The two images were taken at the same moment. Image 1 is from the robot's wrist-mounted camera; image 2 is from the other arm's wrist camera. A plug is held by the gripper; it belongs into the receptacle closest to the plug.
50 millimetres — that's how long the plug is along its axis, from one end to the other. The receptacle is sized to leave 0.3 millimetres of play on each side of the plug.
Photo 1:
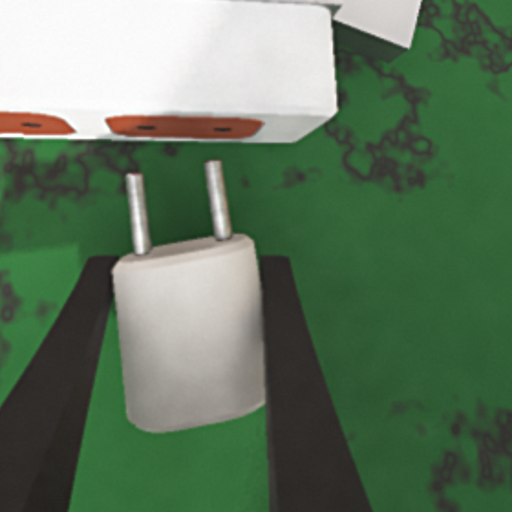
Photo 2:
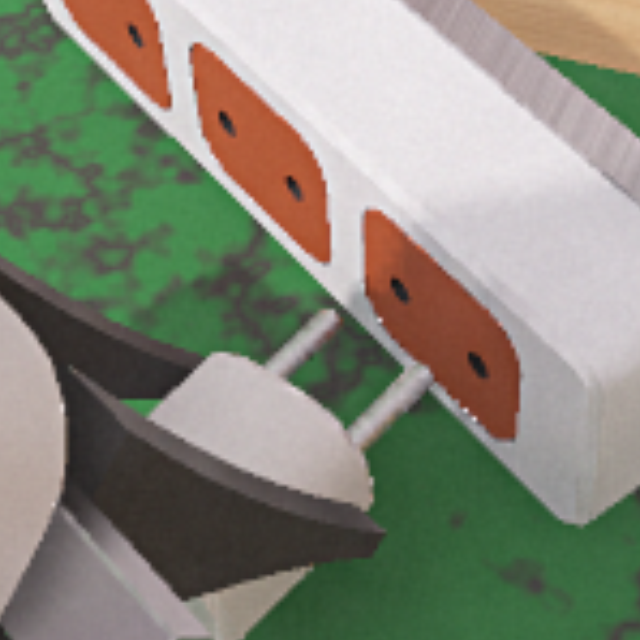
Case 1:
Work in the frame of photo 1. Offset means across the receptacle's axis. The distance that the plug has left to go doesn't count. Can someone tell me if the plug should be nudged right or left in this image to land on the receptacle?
It should be nudged right.
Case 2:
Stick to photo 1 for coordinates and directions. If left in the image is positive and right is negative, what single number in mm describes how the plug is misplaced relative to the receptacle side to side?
+2 mm
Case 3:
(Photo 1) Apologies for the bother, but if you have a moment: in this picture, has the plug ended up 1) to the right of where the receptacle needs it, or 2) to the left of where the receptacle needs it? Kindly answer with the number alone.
2
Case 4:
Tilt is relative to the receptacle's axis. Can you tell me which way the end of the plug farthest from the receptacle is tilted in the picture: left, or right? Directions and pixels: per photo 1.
Right
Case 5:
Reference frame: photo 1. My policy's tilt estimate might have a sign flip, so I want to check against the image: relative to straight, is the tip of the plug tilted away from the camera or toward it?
The tip is tilted toward the camera.
